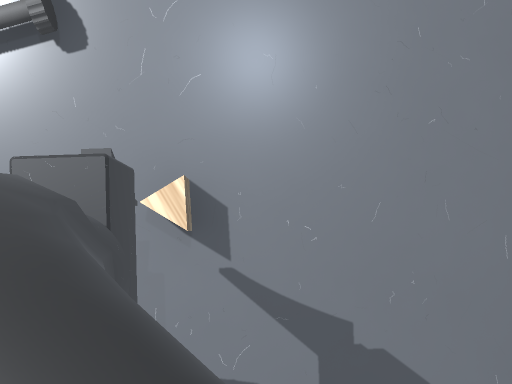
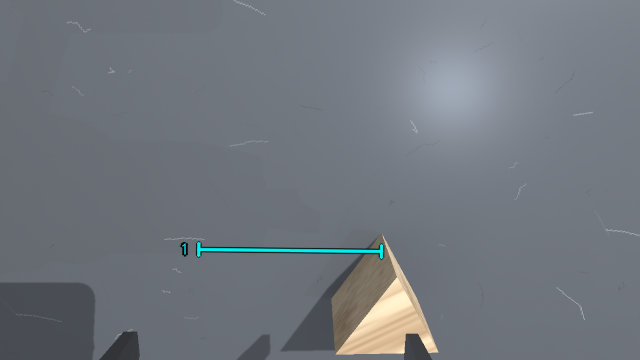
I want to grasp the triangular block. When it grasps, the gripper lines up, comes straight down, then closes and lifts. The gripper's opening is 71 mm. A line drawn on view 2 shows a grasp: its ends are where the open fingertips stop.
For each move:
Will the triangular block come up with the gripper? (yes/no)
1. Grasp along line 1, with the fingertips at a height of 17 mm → no
